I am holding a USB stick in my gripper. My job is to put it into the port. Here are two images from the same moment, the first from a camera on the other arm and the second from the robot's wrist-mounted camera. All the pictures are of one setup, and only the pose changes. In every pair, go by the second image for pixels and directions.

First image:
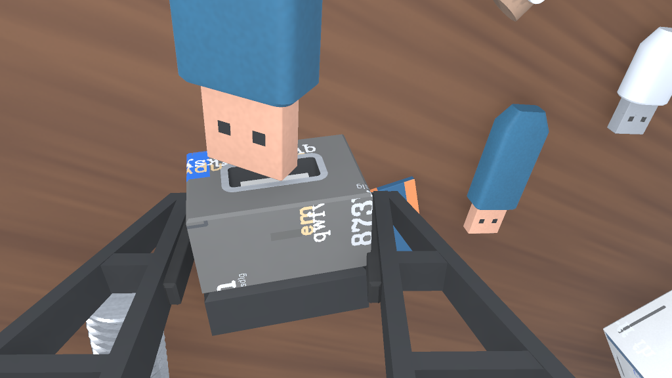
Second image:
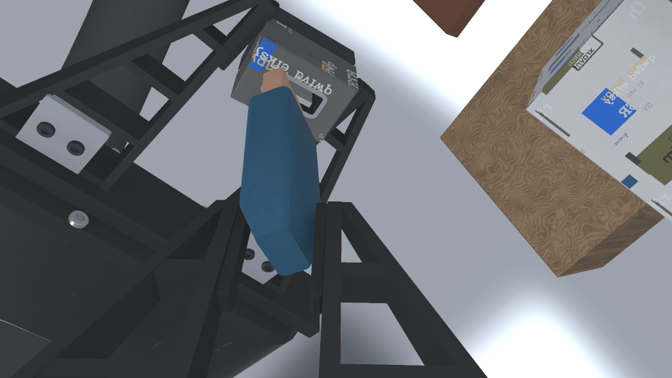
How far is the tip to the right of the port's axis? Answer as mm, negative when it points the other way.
-2

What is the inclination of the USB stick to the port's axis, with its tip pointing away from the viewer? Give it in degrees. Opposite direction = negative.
-2.5

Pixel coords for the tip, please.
[283, 92]

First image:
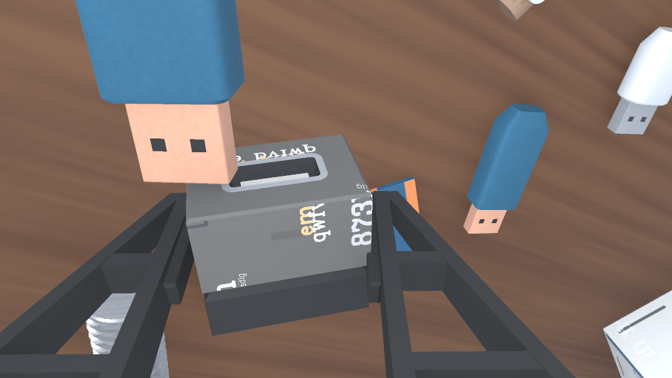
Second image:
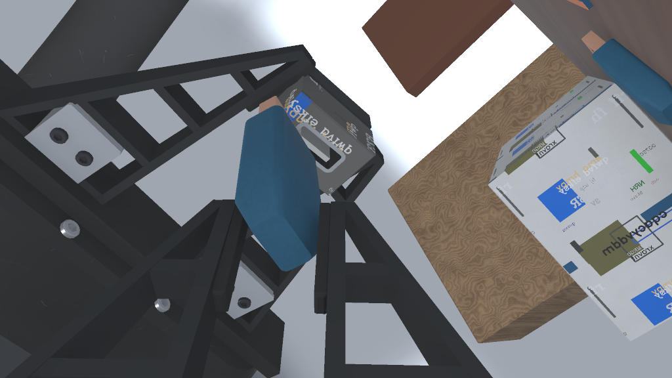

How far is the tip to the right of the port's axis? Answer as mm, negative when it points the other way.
-9

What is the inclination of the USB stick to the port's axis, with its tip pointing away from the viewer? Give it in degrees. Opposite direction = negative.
4.5

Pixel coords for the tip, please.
[280, 120]
